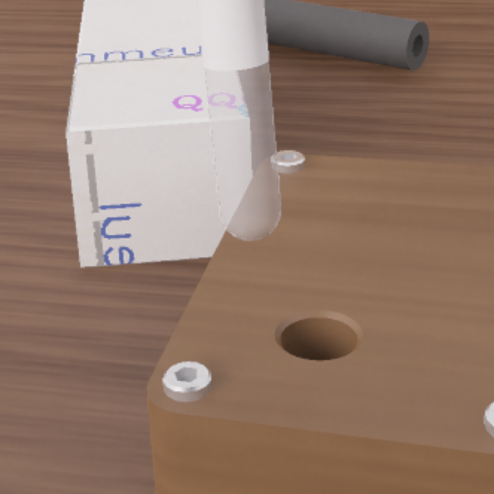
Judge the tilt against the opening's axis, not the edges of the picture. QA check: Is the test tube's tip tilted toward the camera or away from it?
The tip is tilted 5° toward the camera.
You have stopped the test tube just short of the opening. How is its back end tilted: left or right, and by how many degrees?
Left, 3°
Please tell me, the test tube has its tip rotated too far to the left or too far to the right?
Too far to the right.
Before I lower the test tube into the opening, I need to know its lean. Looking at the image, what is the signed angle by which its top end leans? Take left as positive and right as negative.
3°
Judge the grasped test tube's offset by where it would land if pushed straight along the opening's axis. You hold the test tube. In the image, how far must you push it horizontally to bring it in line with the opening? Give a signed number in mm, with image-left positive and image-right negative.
-8.7 mm
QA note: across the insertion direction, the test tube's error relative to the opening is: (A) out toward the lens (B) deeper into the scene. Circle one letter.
A
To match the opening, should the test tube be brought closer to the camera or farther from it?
Farther
